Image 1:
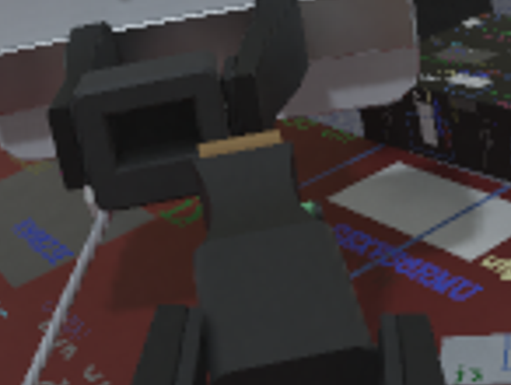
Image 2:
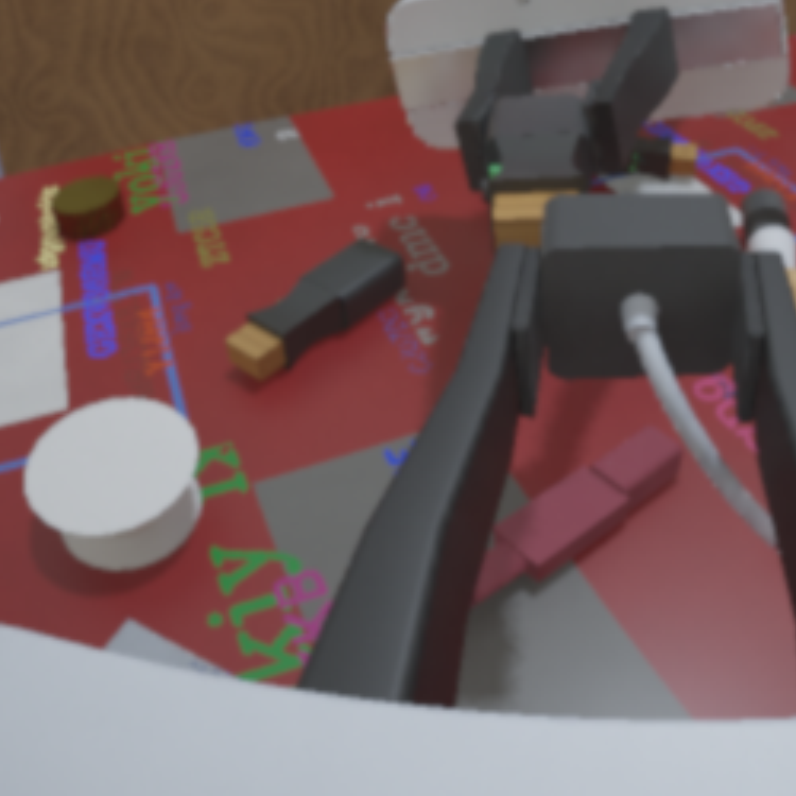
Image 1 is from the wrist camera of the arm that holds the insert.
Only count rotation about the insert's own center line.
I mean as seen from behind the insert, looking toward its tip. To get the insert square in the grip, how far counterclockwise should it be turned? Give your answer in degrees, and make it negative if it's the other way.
-9

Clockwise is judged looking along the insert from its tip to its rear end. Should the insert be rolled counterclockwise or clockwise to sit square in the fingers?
Counterclockwise
